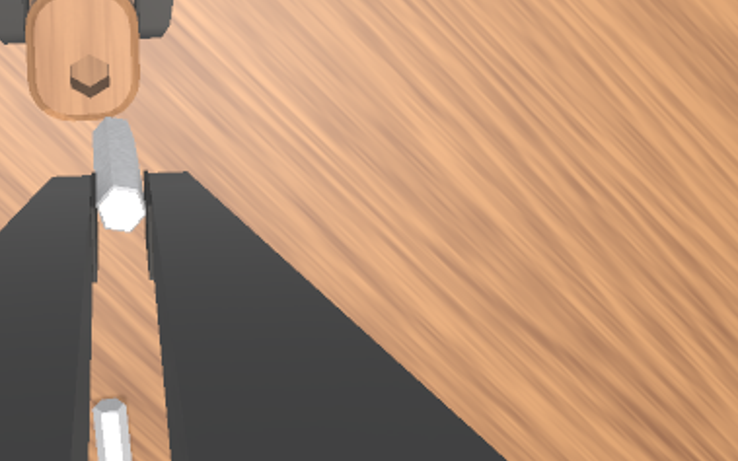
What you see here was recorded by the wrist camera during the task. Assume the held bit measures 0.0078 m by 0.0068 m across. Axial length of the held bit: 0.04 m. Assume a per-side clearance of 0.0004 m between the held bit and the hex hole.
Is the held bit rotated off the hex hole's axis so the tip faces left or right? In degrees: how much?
0°
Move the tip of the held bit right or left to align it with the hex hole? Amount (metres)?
Left, 0.0041 m
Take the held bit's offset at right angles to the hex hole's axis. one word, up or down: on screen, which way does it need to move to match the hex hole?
up
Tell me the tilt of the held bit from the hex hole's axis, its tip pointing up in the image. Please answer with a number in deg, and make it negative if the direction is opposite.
0
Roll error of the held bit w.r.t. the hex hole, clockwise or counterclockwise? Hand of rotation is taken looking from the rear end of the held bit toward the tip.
Counterclockwise
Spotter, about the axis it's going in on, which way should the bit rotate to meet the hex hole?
Clockwise
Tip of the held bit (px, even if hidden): (113, 135)
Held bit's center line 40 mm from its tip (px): (121, 209)
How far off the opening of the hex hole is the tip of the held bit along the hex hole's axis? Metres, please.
Unclear from nearly end-on: probably 0.0060 to 0.0280 m. A side view would help.
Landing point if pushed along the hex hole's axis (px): (111, 120)
